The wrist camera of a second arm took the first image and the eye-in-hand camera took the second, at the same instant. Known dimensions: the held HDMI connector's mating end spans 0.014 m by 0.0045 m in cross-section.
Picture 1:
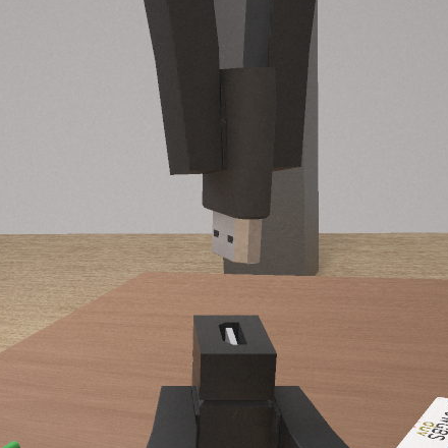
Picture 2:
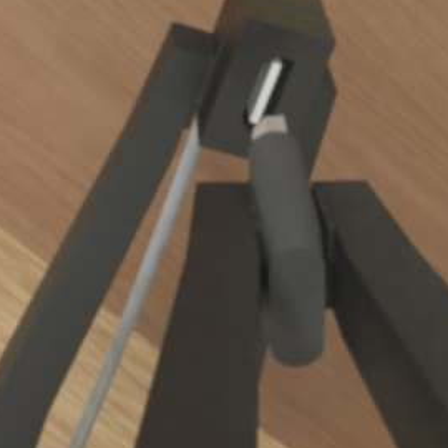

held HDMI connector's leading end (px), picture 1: [232, 256]
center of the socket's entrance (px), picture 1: [231, 332]
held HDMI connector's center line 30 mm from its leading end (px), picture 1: [238, 98]
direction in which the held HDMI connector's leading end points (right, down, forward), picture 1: [0.00, 0.94, 0.34]
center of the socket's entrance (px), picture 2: [265, 95]
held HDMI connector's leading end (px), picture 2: [268, 156]
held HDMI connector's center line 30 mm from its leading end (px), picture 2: [292, 282]
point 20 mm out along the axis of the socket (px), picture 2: [279, 160]
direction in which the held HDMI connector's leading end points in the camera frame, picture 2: [0.00, -0.47, 0.88]
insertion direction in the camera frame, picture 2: [0.00, -0.47, 0.88]
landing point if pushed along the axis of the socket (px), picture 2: [258, 102]
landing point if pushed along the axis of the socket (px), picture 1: [229, 335]
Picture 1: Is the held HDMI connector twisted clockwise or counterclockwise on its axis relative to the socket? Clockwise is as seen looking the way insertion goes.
counterclockwise
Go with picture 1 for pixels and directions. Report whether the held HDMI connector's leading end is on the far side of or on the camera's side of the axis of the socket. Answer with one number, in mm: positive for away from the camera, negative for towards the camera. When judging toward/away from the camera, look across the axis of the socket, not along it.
-1.6
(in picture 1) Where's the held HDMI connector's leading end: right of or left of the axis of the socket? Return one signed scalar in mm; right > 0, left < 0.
-0.5
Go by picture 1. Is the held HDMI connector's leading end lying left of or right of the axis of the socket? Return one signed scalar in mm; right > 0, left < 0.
-0.5
